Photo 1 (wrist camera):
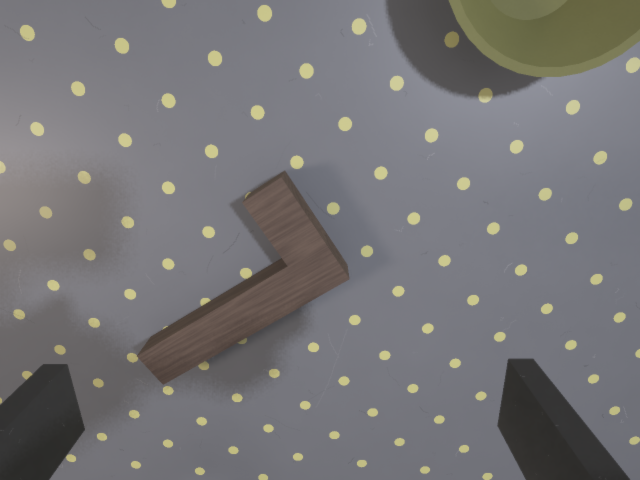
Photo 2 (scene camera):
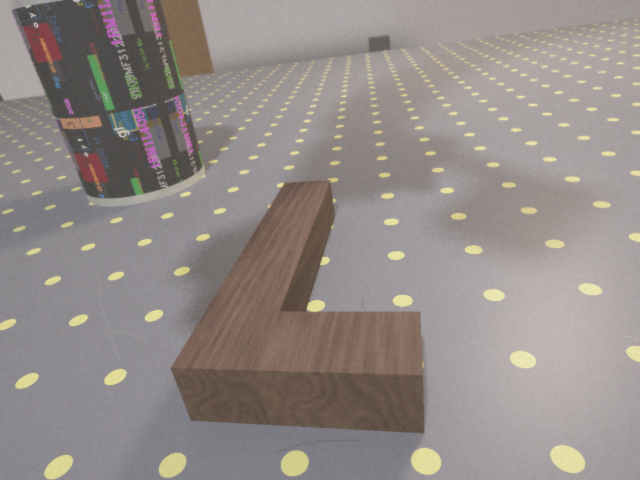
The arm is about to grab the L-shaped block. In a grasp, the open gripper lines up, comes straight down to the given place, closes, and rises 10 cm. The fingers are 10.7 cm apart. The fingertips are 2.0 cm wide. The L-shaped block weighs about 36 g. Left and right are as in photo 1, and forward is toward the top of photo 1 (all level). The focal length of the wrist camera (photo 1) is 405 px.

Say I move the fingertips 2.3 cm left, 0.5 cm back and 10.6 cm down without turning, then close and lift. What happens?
It's held firmly, and lifts cleanly.

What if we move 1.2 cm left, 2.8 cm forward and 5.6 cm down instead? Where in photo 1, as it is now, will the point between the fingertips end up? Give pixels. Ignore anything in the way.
(267, 221)

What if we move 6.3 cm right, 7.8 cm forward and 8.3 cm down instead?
(466, 75)
